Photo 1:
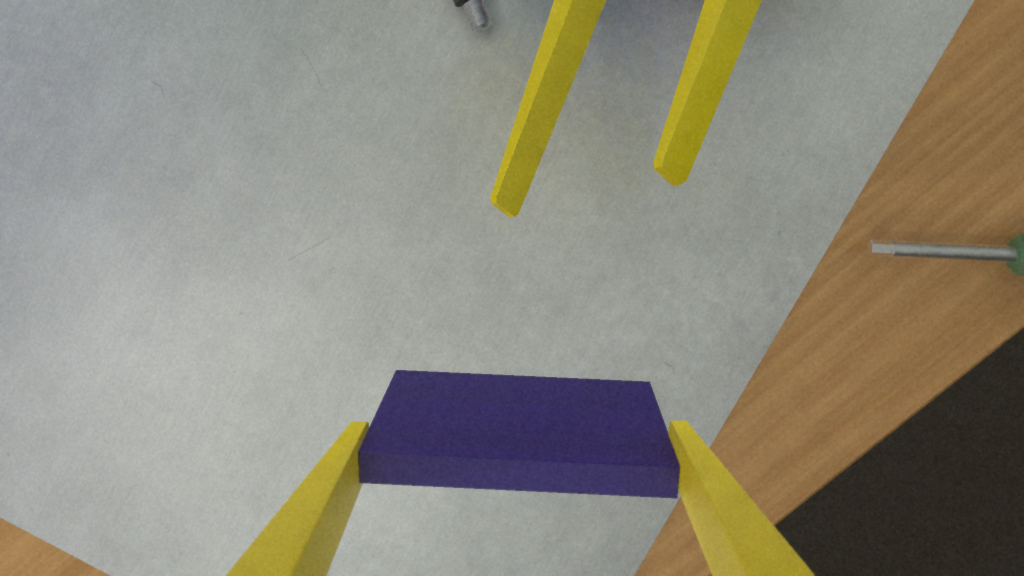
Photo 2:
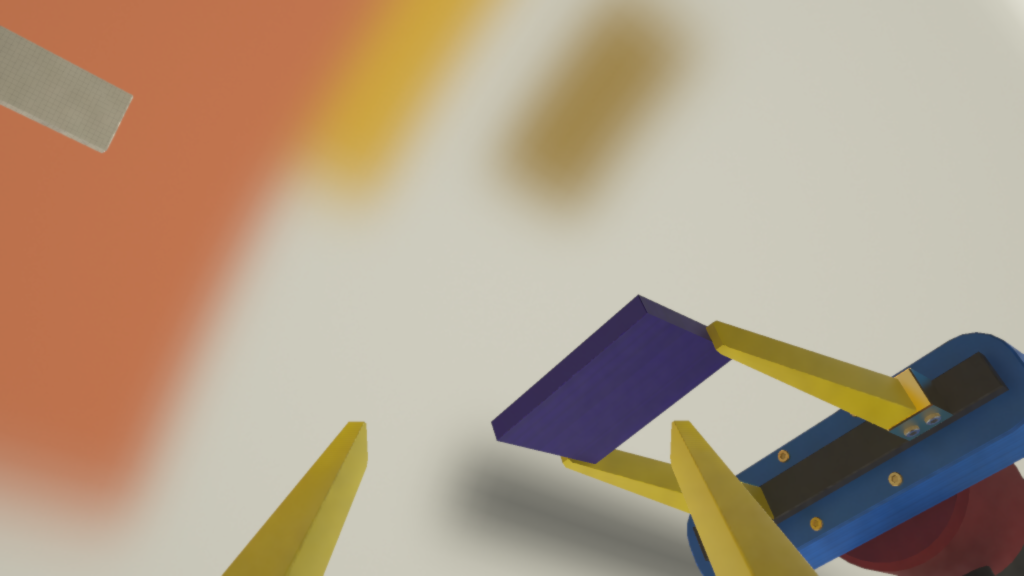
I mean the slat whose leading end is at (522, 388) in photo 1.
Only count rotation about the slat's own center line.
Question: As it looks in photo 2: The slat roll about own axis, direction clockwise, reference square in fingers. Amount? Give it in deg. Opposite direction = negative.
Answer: -3
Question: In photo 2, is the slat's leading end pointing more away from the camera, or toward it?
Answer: toward
